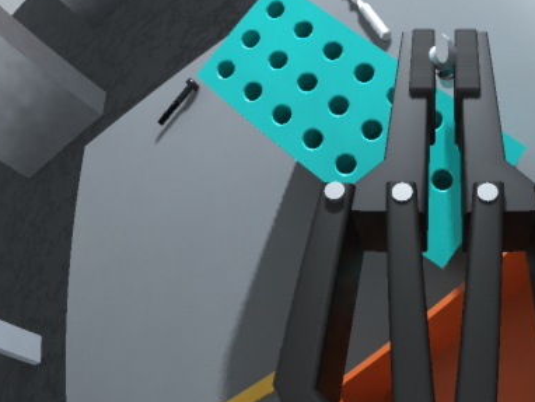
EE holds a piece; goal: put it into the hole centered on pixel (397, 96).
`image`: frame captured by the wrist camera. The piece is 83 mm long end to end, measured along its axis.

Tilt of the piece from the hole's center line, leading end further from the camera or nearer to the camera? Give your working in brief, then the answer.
If it were straight, the piece would be seen about 18° from end-on
It's seen about 5° from end-on
Its rear end leans 18 - 5 = 13° nearer to the camera, so its leading end points further from the camera
Answer: Further

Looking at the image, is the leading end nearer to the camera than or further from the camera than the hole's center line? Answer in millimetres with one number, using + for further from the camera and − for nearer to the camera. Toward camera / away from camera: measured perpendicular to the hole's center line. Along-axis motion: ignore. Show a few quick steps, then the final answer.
Leading end at (448, 79), hole at (397, 96)
Gap along the axis ≈ 2.9 mm
Pushed straight in, it lands at (448, 82)
Its miss has a component of 7.2 px further from the camera
Scale that way ≈ 2.42 px/mm
Offset = 7.2 / 2.42 = 3.0 mm
Answer: 3.0
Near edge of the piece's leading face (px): (449, 86)
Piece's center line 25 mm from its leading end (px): (447, 73)
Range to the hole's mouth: 20.8 cm
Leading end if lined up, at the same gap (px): (396, 93)
